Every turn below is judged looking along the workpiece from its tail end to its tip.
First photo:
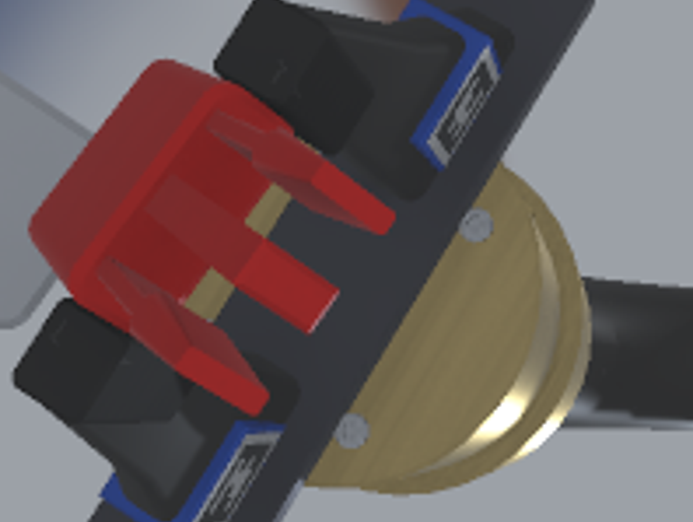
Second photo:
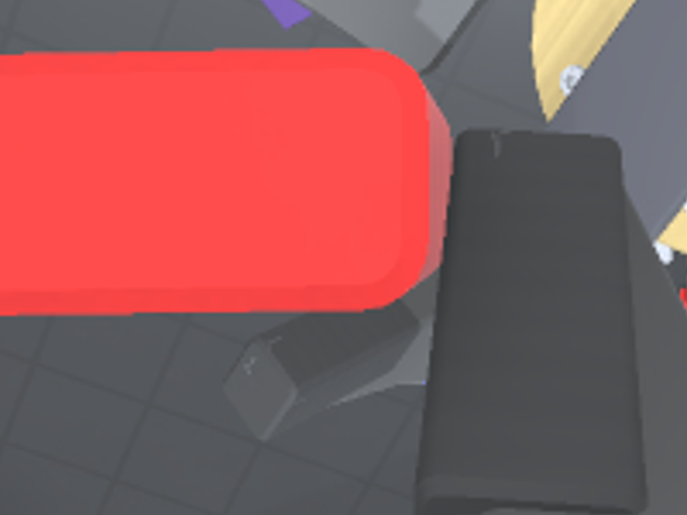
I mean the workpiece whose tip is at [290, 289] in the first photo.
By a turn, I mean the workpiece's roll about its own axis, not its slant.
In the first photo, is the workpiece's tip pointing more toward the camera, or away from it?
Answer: toward
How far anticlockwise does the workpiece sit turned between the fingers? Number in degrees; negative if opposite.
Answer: 4
